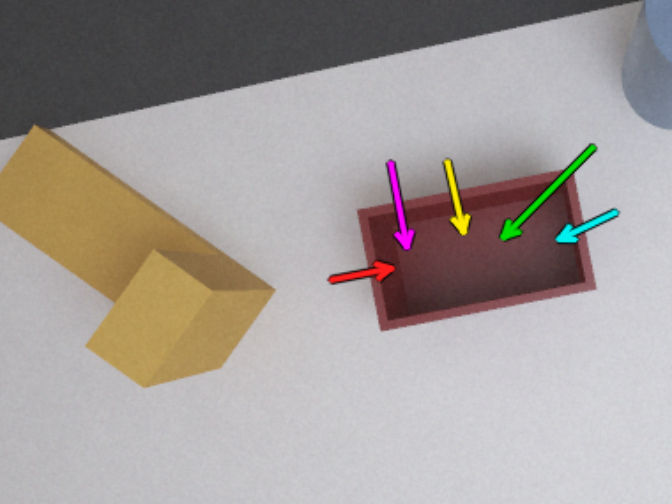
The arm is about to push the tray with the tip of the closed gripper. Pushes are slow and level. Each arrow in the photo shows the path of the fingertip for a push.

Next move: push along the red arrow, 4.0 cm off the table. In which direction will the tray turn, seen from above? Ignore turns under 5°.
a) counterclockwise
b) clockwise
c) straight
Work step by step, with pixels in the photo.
The push goes from (331, 279) to (391, 268).
In the photo, it goes mostly right.
The center of mass is at (483, 252). Projected to the push's height, it's at (479, 251).
The push's line passes through the center of mass.
Pushing right, through the center of mass, slides it with almost no turn.
Answer: c
